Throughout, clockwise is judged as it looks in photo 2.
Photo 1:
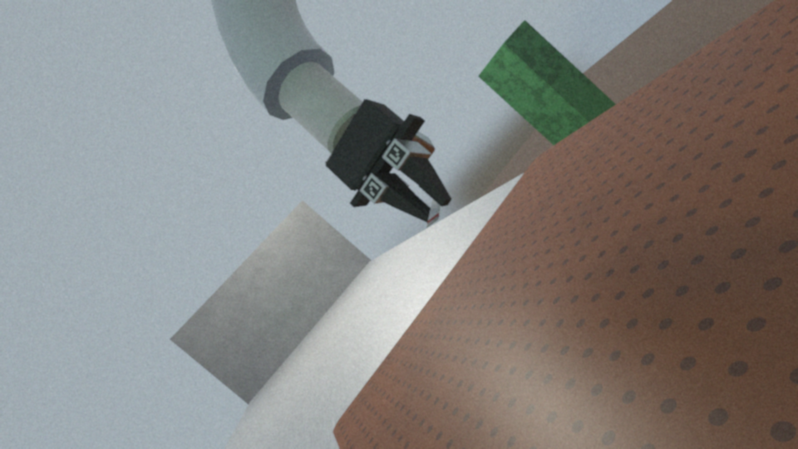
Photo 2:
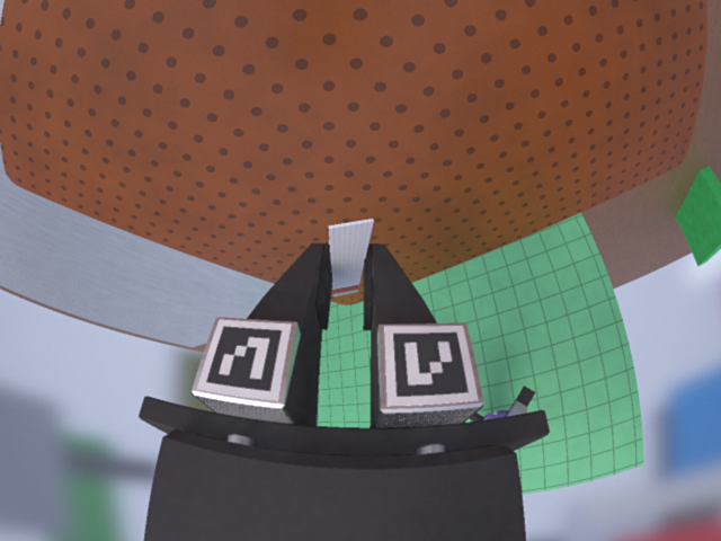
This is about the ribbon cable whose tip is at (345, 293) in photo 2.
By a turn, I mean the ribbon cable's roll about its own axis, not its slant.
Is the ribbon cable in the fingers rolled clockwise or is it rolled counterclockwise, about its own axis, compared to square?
counterclockwise

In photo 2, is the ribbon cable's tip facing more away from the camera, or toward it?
away

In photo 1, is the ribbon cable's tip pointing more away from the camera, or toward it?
toward
